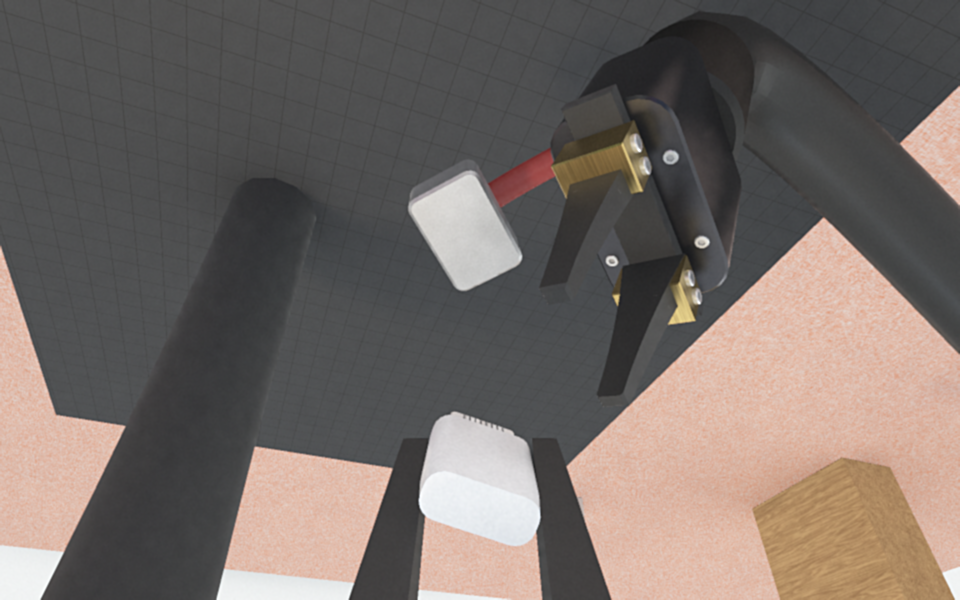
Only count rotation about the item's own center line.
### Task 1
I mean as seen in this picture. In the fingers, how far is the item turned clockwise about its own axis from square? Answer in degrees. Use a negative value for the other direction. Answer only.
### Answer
+20
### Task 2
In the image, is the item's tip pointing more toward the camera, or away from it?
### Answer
away
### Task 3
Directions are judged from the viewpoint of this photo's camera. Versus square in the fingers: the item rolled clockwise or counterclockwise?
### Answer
clockwise
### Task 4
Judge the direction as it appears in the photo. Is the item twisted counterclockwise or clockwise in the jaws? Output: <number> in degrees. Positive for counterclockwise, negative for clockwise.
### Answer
-20
